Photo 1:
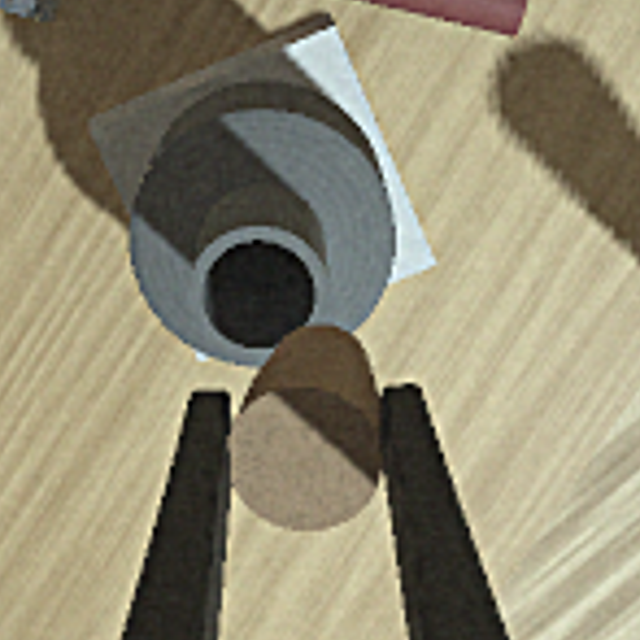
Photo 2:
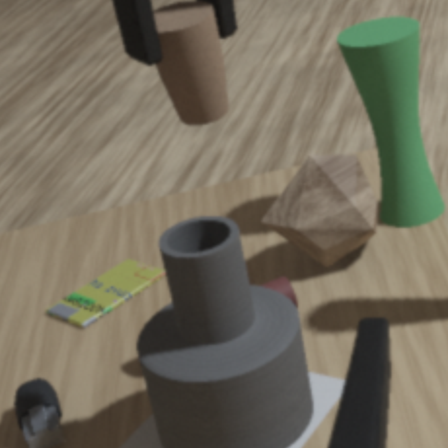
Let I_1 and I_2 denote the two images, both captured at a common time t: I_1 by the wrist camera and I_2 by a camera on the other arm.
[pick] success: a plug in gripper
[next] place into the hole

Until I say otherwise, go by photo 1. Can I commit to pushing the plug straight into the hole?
Not yet. Tilt the plug's back end 5° right, pivoting on its tip. Shift the plug 10.1 mm left. Then push it straight in.
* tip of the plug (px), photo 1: x=321, y=370
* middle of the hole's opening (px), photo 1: x=258, y=295
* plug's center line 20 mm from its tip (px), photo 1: x=311, y=423
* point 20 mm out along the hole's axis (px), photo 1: x=256, y=331
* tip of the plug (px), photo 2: x=204, y=113
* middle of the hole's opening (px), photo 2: x=198, y=236
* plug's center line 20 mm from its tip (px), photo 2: x=187, y=53
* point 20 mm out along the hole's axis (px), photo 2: x=187, y=179
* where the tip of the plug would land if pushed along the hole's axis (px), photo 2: x=225, y=223
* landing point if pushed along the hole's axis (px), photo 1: x=316, y=294
